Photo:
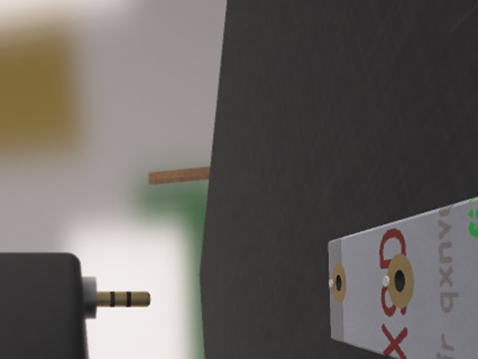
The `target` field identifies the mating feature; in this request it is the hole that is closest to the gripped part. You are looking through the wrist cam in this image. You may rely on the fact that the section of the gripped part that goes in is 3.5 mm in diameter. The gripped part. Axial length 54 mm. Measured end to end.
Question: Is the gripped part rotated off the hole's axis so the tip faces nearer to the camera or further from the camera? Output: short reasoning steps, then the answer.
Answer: If it were straight, the gripped part would be seen about 92° from end-on
It's seen about 80° from end-on
Its back end leans 92 - 80 = 12° nearer to the camera, so its tip points further from the camera
Answer: Further

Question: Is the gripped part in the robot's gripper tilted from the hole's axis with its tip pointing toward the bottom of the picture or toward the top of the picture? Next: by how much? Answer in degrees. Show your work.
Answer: Tip at (149, 299)
10 mm back along its center line: (103, 299)
If it were straight, that would be at (103, 300)
The difference has a component of 1.8 px toward the top of the picture
At about 4.55 px/mm, that's 1.8 / 4.55 = 0.4 mm
Its back end leans asin(0.4 / 10) = 2° that way, so its tip points toward the bottom of the picture
Answer: Down, 2 deg

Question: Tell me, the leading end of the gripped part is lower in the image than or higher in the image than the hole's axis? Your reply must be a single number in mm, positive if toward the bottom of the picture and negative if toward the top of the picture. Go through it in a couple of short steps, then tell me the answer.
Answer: Tip at (149, 299), hole at (399, 281)
Gap along the axis ≈ 44.3 mm
Pushed straight in, it lands at (380, 290)
Its miss has a component of 8.8 px toward the bottom of the picture
Scale that way ≈ 5.35 px/mm
Offset = 8.8 / 5.35 = 1.6 mm
Answer: 1.6

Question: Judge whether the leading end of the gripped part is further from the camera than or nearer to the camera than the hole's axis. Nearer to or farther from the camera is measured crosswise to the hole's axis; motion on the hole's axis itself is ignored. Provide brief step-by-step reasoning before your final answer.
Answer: Tip at (149, 299), hole at (399, 281)
Gap along the axis ≈ 44.3 mm
Pushed straight in, it lands at (380, 290)
Its miss has a component of 20.0 px further from the camera
Scale that way ≈ 2.48 px/mm
Offset = 20.0 / 2.48 = 8.1 mm
Answer: Further
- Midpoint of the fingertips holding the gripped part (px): (29, 290)
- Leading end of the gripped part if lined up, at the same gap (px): (147, 291)
